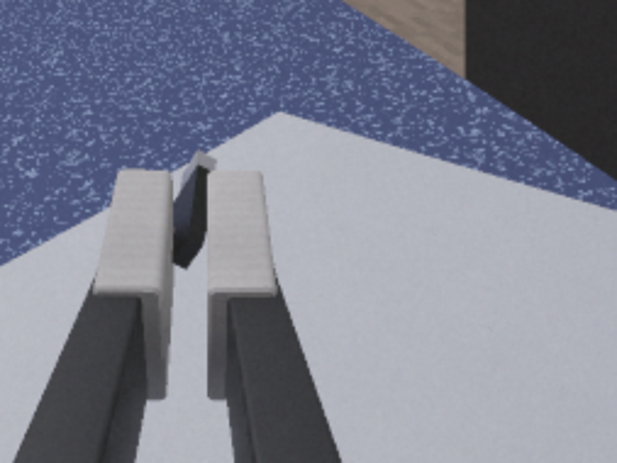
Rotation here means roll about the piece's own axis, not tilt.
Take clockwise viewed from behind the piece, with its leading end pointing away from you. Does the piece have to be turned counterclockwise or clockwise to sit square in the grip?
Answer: Counterclockwise
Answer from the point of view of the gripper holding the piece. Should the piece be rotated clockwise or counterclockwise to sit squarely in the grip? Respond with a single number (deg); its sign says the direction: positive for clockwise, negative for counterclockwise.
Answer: -29
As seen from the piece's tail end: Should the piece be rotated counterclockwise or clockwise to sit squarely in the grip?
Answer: Counterclockwise
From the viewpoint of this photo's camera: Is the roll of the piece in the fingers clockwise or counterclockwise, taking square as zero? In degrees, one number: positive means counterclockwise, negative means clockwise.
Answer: -29
